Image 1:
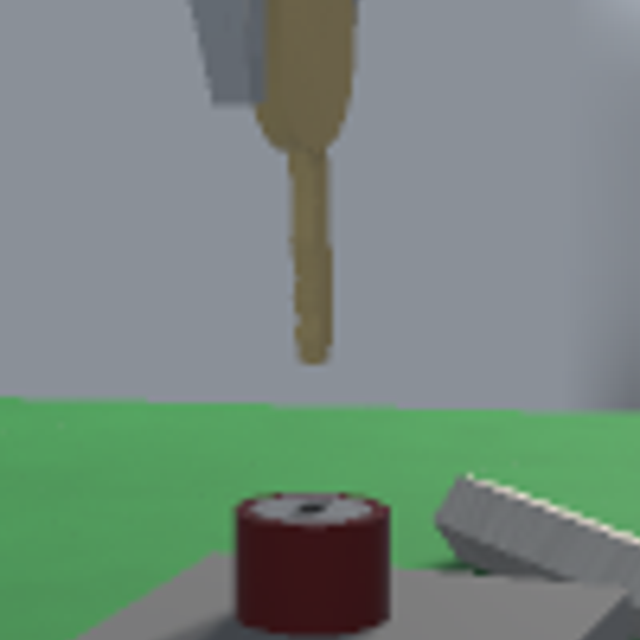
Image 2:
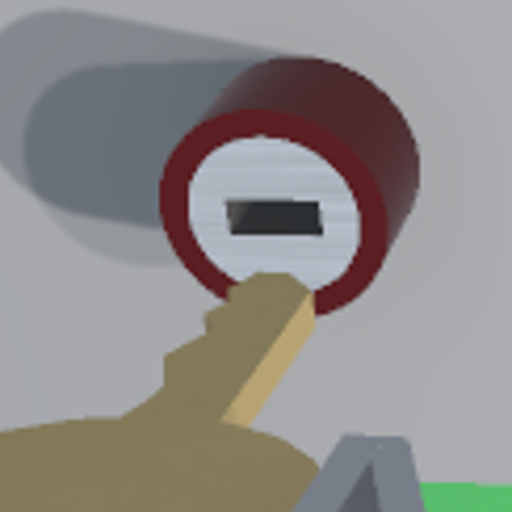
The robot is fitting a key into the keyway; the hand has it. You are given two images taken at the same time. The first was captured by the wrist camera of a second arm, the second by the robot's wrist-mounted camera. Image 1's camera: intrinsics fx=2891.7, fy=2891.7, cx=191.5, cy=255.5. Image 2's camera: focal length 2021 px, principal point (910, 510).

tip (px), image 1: (313, 361)
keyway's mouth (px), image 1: (311, 508)
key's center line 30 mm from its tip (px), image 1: (304, 90)
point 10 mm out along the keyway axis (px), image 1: (311, 418)
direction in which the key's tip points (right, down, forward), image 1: [0.04, 0.99, 0.14]
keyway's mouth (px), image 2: (274, 217)
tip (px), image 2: (275, 289)
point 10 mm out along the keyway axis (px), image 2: (237, 272)
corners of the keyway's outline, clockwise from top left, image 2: (224, 198), (318, 200), (323, 235), (230, 234)
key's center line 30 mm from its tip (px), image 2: (121, 499)
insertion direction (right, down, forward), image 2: [-0.01, -0.52, 0.86]
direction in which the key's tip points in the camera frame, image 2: [0.01, -0.49, 0.87]
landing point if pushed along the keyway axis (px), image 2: (329, 203)
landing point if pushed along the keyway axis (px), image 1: (313, 500)

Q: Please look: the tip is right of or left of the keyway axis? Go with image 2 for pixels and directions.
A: right

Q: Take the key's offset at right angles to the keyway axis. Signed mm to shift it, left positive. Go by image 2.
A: 4.4 mm

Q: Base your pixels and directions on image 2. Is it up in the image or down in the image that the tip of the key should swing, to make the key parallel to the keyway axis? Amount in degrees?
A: up, 2°

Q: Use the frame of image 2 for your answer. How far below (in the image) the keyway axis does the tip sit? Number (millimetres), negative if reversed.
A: -1.2

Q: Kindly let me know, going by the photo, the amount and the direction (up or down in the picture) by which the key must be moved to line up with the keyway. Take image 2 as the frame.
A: Down, 1.2 mm
